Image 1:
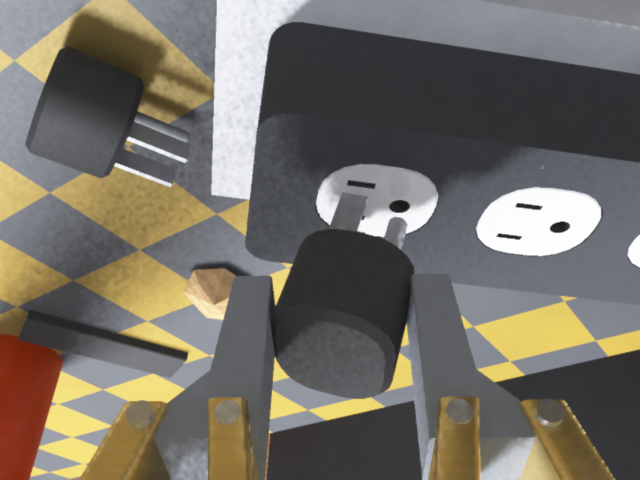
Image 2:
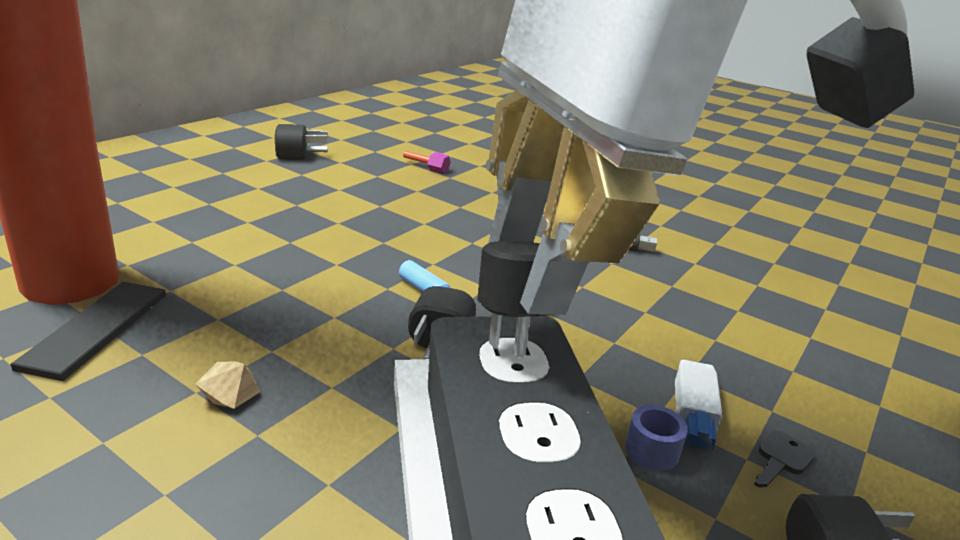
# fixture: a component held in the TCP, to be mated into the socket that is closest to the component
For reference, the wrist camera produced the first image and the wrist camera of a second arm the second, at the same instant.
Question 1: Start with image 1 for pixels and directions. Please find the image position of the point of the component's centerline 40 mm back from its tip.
(332, 352)

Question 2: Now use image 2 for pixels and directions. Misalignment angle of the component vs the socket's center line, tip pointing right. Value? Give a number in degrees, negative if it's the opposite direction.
1

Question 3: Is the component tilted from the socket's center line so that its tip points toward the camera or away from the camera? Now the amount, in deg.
toward, 15°

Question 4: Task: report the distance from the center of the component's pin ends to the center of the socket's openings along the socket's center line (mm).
3.8 mm

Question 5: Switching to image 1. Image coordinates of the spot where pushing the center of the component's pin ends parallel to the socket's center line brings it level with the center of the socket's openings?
(374, 205)

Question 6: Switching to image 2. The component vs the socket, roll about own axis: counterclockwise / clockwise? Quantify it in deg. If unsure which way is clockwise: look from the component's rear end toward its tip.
counterclockwise, 11°

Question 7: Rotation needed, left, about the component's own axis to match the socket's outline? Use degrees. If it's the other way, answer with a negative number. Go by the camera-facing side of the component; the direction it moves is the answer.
11

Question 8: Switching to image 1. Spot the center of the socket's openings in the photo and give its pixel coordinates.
(376, 203)

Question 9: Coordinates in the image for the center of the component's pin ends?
(375, 217)

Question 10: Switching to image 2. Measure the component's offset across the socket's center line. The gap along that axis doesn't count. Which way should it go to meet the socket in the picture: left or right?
Right

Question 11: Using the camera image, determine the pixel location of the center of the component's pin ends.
(513, 350)

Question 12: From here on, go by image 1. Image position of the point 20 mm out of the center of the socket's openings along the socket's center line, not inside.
(377, 270)

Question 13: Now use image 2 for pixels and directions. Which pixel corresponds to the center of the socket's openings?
(514, 358)

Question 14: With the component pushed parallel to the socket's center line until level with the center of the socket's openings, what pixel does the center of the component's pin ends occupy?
(512, 358)

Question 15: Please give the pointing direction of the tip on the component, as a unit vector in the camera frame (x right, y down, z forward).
[-0.09, 0.97, 0.24]

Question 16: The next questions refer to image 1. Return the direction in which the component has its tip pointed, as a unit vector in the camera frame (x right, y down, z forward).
[0.28, -0.72, 0.63]
